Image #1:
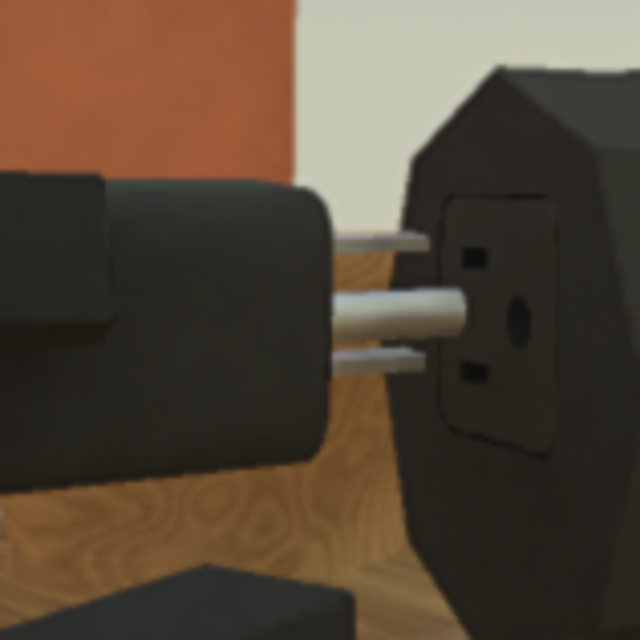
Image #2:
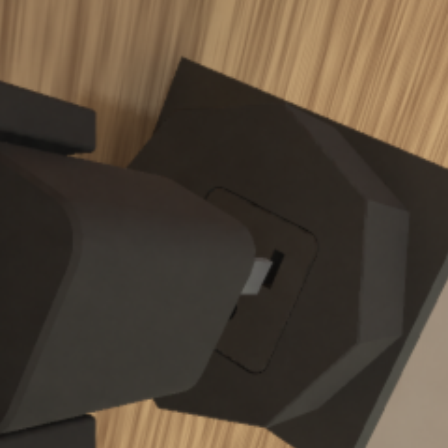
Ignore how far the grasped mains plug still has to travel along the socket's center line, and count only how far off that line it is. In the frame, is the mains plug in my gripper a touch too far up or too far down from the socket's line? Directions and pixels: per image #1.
up
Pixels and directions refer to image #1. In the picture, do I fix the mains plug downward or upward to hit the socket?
Fix it downward in the picture.
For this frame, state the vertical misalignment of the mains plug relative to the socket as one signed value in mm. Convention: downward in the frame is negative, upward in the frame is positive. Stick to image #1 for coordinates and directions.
+1.8 mm
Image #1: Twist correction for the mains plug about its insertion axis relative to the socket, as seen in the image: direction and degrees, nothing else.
counterclockwise 3°
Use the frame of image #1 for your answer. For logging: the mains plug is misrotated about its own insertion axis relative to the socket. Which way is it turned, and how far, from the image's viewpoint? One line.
clockwise 3 degrees
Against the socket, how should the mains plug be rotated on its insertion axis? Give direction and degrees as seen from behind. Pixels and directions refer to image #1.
Anticlockwise 3°
